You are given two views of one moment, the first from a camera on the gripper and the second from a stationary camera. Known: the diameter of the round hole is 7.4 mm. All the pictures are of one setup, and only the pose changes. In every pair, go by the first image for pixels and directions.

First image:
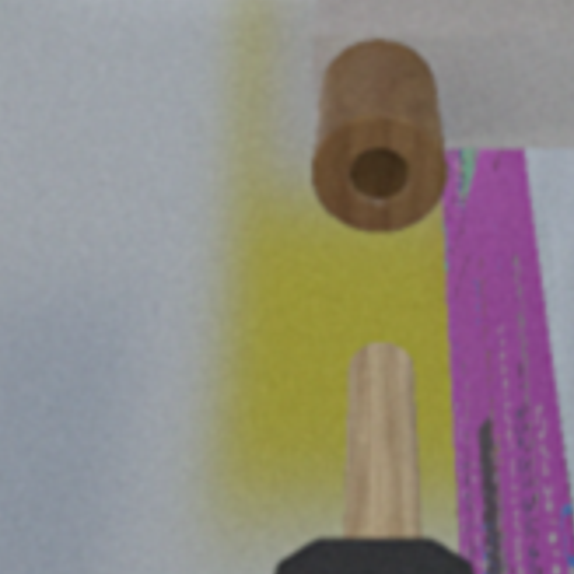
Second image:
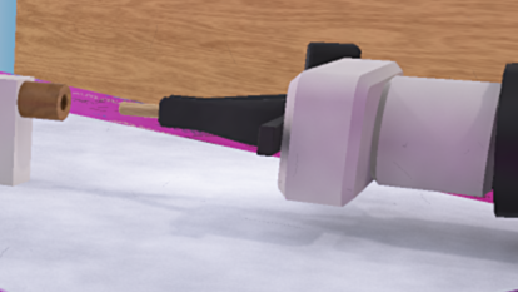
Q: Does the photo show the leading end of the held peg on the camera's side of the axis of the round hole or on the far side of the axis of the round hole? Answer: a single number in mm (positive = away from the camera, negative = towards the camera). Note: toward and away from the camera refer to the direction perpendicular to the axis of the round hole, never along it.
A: 0
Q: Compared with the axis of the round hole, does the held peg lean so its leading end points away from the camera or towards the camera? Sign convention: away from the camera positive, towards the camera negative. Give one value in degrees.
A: 0
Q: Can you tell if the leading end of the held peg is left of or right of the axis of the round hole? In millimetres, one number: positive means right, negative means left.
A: 0
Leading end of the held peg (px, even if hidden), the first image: (381, 361)

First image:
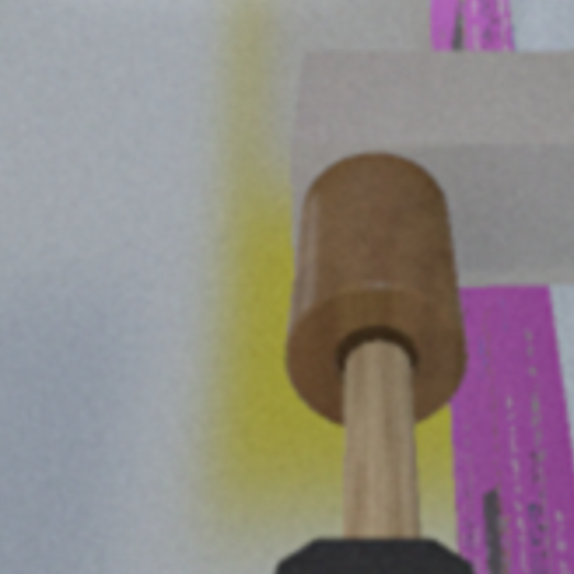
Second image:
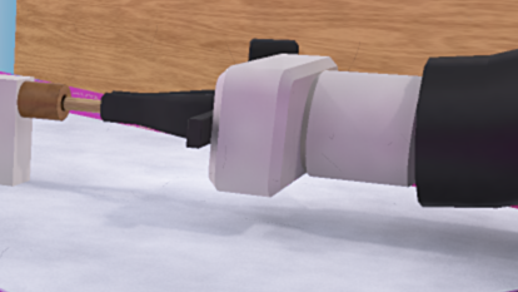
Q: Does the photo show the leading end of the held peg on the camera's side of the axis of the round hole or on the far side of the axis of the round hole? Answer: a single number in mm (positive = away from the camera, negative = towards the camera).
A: 0
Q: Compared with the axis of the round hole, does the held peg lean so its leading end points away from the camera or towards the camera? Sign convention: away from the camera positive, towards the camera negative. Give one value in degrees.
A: 0
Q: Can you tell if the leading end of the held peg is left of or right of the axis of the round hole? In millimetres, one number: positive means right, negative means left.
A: 0
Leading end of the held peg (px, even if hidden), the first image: (377, 360)

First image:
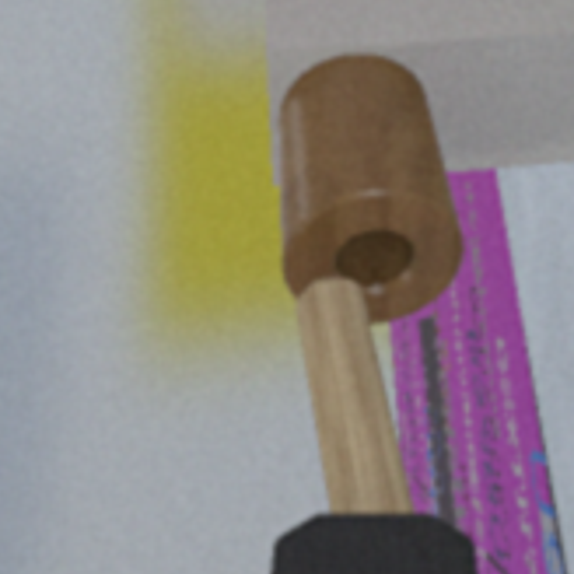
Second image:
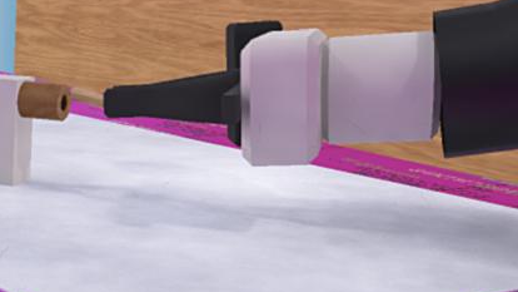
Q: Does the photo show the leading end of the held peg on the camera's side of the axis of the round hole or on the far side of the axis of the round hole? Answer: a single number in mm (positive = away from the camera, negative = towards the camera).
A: -1
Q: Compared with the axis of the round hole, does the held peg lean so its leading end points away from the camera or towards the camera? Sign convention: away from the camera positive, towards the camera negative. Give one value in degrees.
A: -11
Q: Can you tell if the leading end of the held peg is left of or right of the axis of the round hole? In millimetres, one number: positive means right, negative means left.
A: -5
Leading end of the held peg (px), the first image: (327, 291)

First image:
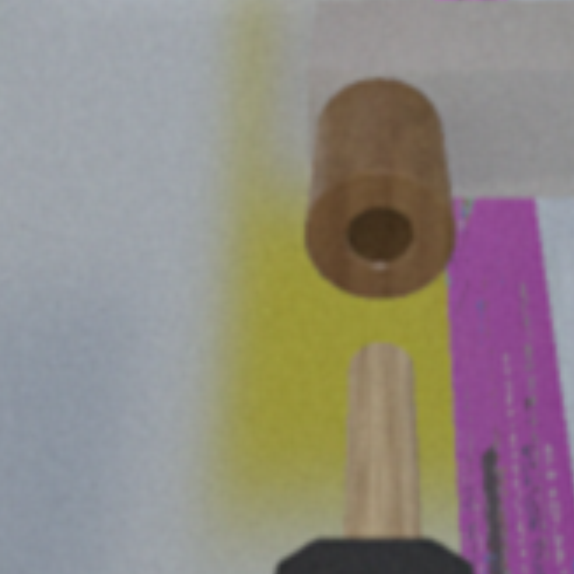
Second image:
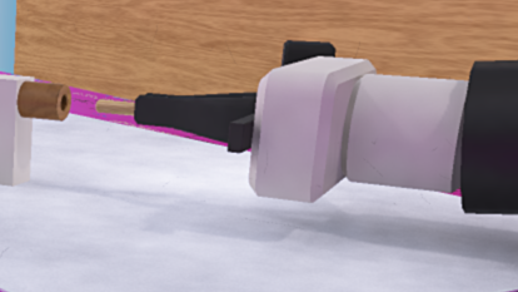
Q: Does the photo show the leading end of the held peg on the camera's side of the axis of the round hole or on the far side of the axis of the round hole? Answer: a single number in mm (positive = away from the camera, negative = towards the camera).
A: 0
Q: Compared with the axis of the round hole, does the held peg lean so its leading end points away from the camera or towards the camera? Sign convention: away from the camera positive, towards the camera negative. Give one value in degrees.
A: 0
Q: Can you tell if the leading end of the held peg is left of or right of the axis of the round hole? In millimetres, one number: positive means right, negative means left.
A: 0
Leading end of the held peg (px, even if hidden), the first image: (381, 361)
